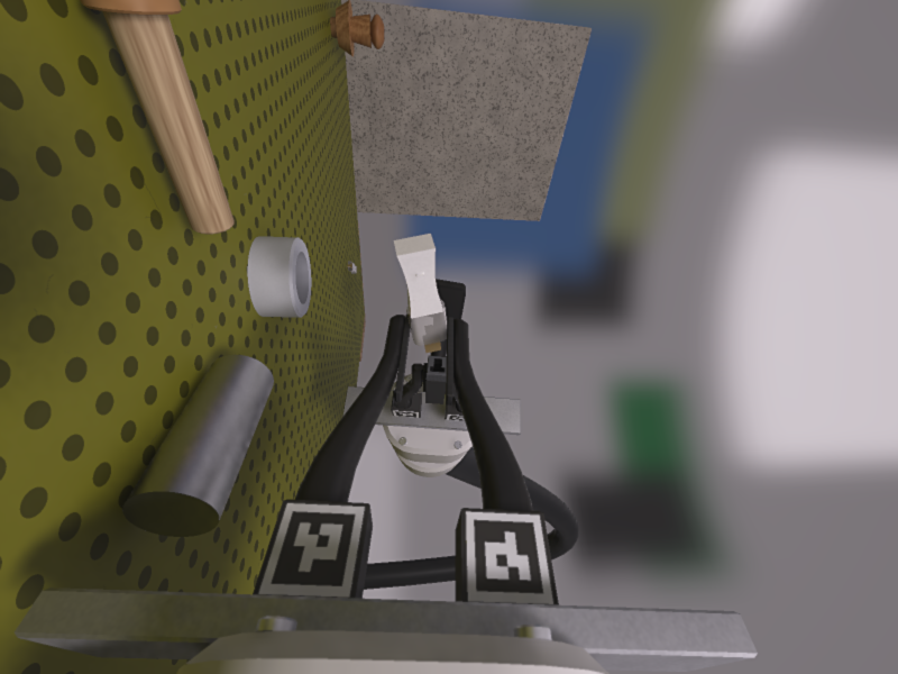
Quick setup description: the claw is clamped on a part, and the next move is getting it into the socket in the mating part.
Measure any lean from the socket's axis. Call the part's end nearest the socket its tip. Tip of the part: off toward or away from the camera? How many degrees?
Toward, 8°
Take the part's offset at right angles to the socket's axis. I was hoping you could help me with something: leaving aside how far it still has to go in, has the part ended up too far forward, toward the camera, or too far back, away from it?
forward
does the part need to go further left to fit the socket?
no
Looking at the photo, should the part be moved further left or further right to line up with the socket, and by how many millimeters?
Further right, 2.6 mm
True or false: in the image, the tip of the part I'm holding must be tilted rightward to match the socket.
False
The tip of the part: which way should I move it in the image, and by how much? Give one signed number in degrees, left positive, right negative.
9°
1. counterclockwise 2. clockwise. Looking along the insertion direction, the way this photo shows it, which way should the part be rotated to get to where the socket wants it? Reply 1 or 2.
2
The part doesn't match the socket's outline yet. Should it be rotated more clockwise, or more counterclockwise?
It should be rotated more clockwise.
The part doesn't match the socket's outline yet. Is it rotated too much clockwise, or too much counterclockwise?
It's rotated too much counterclockwise.
